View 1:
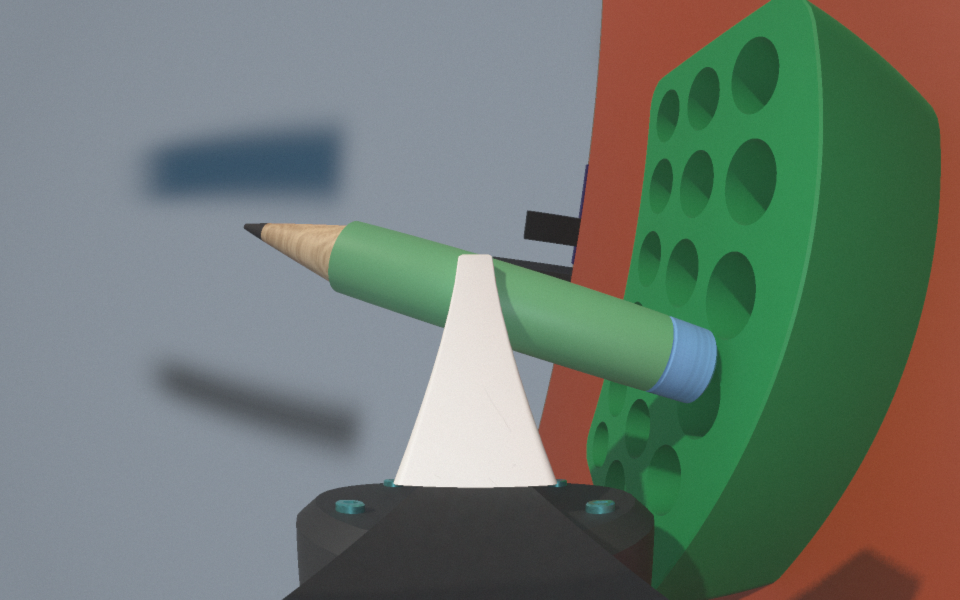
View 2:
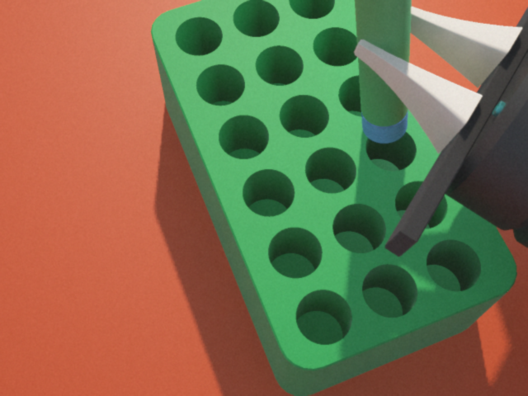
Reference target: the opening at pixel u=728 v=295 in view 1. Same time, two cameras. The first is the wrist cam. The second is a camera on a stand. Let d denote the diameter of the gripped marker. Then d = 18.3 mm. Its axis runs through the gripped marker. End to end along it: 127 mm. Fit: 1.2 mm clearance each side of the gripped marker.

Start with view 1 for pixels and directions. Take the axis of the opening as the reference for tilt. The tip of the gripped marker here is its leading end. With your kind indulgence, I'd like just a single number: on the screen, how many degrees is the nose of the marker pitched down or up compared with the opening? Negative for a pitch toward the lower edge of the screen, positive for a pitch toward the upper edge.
-10°
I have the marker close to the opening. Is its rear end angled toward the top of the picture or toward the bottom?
Top
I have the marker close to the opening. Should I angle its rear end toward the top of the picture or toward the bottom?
Bottom
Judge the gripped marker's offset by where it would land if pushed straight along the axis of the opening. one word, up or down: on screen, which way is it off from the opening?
down
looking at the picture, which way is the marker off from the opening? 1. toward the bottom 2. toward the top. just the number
1
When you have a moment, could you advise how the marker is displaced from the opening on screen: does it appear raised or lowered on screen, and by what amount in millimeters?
Lowered, 17.7 mm
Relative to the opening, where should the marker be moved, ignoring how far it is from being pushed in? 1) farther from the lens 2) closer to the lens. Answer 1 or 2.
2
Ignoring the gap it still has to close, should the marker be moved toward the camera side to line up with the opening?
Yes
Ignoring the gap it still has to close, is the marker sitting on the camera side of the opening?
No
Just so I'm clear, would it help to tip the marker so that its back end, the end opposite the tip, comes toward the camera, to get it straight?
Yes
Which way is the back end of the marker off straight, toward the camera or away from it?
Away from the camera, by 4°.
